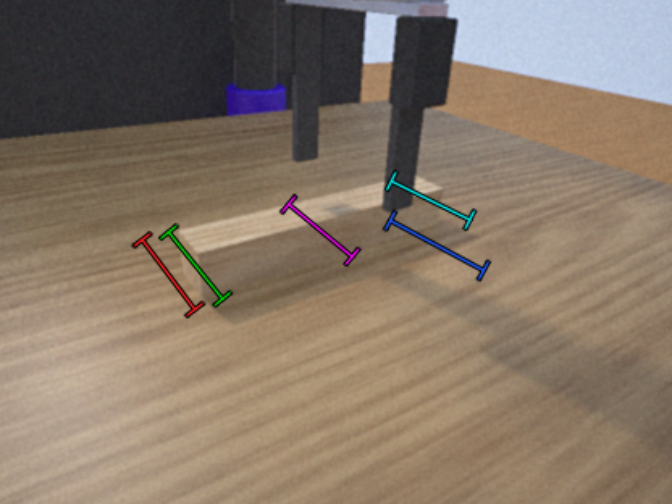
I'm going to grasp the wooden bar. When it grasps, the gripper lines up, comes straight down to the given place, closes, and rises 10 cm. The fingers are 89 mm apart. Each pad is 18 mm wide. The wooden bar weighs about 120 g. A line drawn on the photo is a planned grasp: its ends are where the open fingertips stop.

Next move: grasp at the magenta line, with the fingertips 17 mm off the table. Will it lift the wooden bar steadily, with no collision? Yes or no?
Yes
